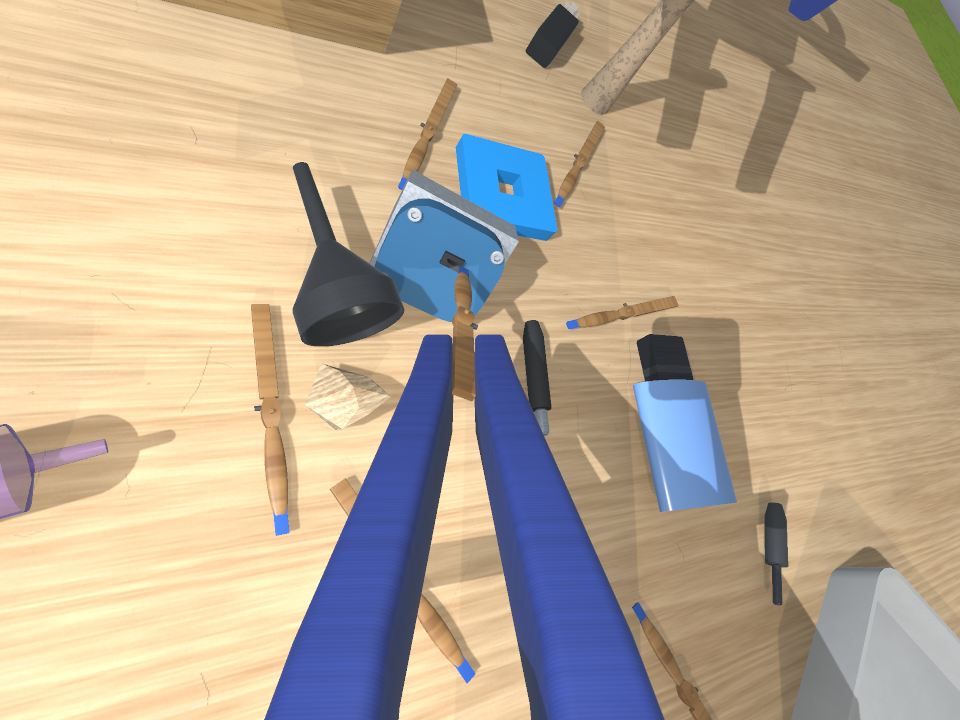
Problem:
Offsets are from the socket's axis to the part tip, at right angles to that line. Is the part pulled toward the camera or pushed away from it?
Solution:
pushed
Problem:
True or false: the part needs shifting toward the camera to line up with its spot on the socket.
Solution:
True
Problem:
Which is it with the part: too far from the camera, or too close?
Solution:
Too far from the camera, 2.2 mm.
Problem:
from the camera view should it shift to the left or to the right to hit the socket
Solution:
to the left
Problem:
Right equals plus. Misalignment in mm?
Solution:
4.3 mm
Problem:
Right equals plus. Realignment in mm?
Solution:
-4.3 mm
